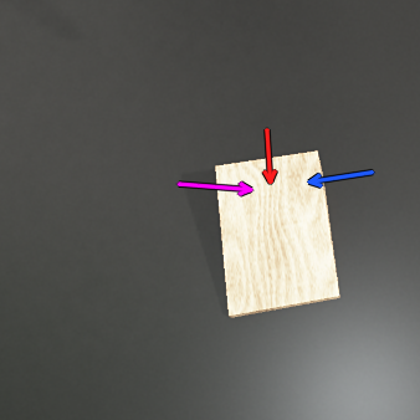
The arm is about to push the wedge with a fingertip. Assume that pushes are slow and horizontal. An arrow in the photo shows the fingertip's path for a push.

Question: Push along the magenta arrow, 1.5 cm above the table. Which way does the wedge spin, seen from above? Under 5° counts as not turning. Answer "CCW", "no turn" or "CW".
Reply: CW
